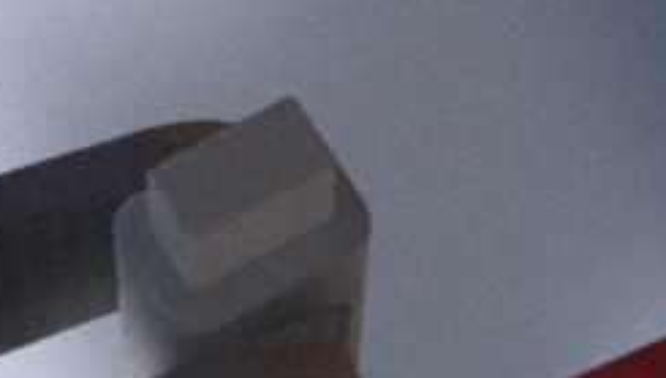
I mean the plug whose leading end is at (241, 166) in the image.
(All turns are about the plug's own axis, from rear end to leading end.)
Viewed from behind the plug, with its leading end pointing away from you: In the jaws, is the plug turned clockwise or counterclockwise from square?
Clockwise
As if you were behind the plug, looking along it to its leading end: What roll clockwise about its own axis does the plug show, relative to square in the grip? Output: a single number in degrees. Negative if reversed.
8
